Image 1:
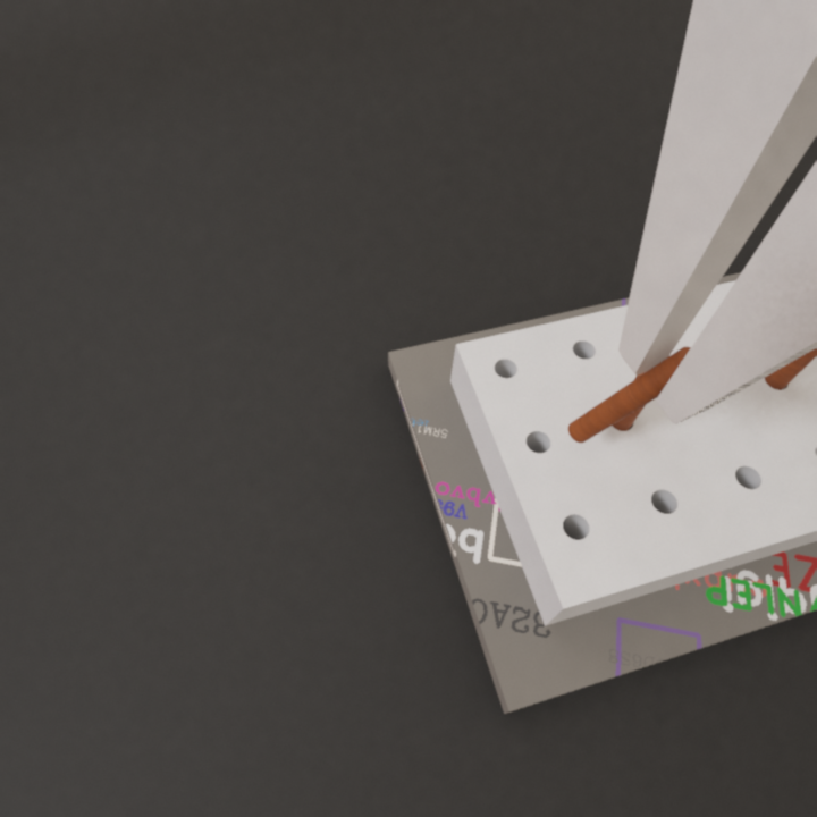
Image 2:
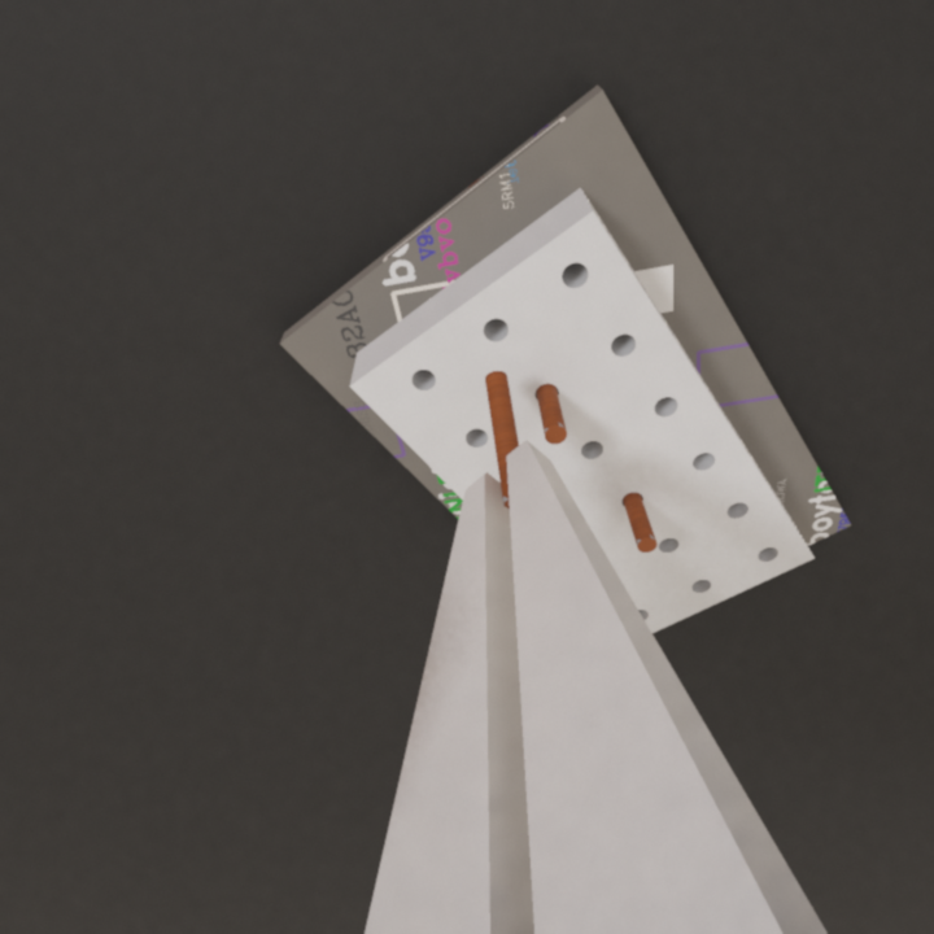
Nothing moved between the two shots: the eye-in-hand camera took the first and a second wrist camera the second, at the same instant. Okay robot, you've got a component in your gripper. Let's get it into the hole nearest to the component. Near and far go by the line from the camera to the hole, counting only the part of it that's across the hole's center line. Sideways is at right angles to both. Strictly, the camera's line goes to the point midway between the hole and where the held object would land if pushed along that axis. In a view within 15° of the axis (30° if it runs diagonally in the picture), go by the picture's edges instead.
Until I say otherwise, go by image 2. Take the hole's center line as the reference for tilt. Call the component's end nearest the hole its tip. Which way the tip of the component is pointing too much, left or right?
It points too much to the left.

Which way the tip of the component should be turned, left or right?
It should be turned to the right.

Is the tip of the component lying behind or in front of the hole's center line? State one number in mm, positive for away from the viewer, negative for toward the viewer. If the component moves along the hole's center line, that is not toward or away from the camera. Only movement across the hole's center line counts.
6.7

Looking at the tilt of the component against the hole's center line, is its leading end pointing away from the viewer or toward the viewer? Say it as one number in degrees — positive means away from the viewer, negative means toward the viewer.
-21

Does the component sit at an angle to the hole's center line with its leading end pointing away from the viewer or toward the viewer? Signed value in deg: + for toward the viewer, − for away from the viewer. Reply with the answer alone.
21

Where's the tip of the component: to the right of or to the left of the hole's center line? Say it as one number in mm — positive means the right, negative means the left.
-1.2

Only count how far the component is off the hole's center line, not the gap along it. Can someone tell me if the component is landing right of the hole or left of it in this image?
It's landing left of it.

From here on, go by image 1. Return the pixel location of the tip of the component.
[577, 432]

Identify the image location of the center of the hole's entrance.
[538, 442]

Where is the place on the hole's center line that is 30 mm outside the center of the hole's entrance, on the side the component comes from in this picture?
[570, 371]

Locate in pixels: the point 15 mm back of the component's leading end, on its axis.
[623, 402]

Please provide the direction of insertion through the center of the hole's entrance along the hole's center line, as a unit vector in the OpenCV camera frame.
[-0.02, 0.50, 0.86]

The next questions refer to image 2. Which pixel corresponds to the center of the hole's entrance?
[496, 330]

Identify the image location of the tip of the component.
[496, 378]

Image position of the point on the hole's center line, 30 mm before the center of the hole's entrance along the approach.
[503, 397]

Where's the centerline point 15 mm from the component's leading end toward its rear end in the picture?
[504, 432]

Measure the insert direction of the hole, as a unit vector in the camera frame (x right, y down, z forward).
[-0.02, -0.60, 0.80]

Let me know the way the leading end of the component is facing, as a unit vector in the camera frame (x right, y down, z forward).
[-0.10, -0.84, 0.53]

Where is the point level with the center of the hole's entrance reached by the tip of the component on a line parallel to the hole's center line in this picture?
[493, 356]

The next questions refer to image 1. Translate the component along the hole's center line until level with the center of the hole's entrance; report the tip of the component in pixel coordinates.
[566, 452]
